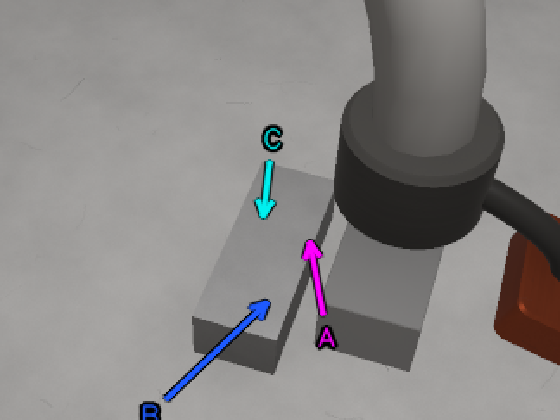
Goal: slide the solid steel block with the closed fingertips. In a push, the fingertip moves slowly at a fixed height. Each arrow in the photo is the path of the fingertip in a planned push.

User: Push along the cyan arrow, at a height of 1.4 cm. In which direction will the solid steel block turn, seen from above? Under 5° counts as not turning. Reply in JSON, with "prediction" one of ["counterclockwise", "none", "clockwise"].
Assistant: {"prediction": "none"}
